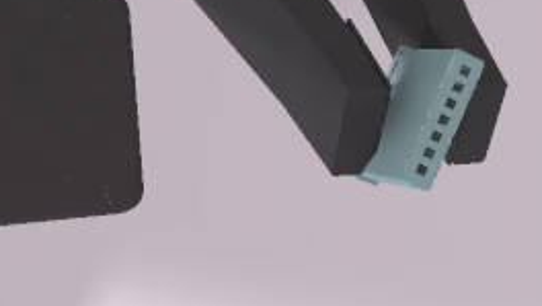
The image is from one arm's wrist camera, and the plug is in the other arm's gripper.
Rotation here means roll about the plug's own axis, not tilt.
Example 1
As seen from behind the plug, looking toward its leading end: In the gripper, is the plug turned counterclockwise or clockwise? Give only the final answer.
Counterclockwise
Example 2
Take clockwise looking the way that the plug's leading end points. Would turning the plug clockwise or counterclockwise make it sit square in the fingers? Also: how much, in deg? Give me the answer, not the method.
Clockwise, 28°
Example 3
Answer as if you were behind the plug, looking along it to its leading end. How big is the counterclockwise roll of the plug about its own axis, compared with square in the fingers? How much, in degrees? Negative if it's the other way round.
28
